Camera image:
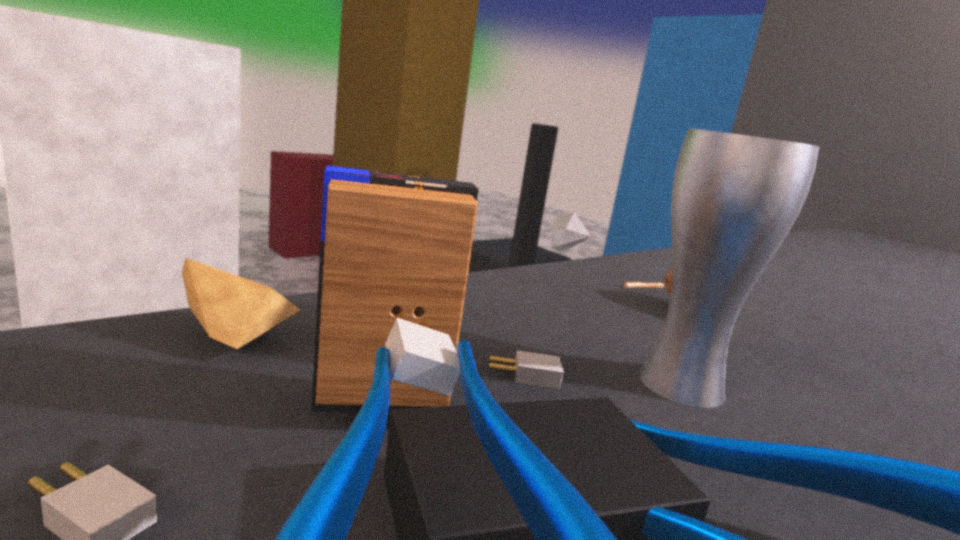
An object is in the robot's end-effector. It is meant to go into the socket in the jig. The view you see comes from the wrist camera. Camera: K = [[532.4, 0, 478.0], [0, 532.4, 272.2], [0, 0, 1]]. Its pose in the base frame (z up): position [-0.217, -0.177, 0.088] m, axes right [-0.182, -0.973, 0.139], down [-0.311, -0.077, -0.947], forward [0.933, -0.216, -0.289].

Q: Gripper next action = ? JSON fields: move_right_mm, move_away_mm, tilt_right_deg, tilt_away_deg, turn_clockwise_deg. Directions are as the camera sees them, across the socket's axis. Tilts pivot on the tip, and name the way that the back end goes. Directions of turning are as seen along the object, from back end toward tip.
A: {"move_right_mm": -0.8, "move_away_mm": 3.3, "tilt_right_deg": -3, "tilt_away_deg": 0, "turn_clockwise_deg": -17}

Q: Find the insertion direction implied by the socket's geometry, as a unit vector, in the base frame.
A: [1.00, 0.00, 0.00]

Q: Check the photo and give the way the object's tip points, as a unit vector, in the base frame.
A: [1.00, 0.06, -0.01]

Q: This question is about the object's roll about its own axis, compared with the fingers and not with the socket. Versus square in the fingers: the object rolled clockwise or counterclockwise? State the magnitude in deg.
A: Clockwise, 27°

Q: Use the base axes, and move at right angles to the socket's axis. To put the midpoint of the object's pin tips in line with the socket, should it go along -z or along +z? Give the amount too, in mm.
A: -z, 3 mm

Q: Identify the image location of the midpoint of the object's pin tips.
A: [411, 321]

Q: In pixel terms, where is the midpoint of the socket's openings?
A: [407, 312]

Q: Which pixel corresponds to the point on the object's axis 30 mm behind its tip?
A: [425, 364]

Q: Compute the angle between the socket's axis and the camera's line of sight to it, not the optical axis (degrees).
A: 23°

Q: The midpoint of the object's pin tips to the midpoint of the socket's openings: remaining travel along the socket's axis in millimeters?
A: 17 mm

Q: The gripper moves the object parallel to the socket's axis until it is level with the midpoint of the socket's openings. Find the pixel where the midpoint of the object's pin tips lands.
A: [408, 303]
